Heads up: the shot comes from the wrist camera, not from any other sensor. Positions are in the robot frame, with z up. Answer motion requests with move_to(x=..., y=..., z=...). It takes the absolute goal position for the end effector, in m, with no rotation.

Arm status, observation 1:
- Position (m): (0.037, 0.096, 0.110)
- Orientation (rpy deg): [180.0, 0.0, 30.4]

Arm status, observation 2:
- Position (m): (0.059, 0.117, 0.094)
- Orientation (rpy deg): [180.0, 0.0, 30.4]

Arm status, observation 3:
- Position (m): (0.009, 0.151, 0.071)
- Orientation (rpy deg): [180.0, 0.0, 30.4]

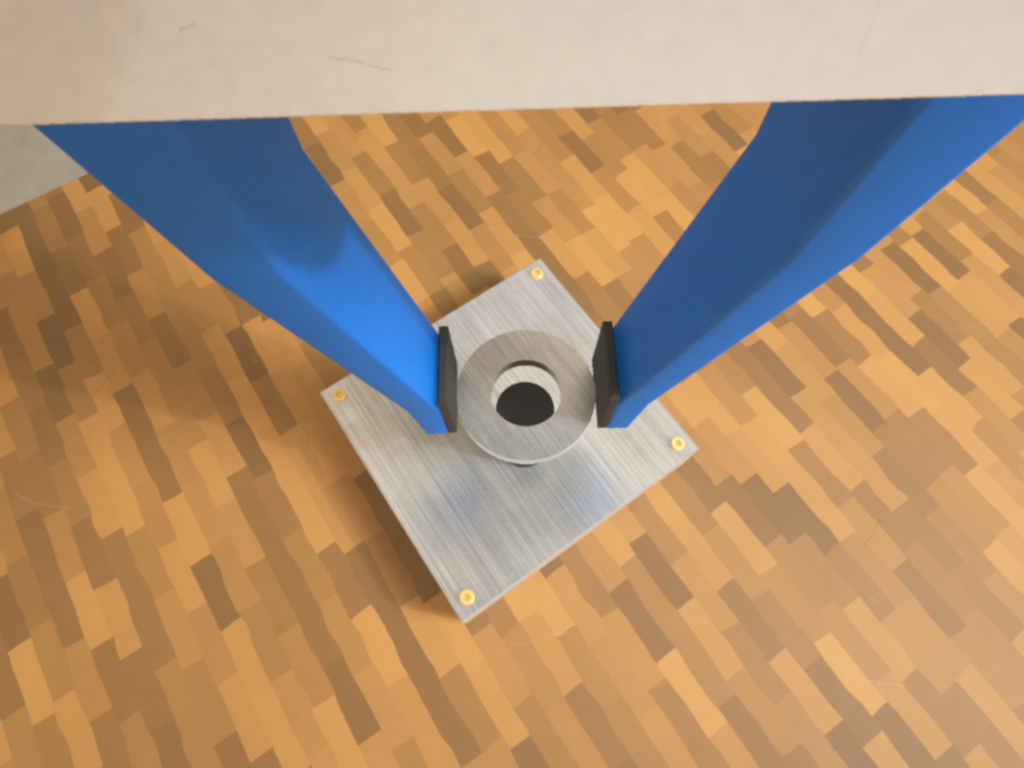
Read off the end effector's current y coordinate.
0.151

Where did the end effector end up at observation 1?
(0.037, 0.096, 0.110)

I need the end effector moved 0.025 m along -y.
move_to(x=0.009, y=0.126, z=0.071)
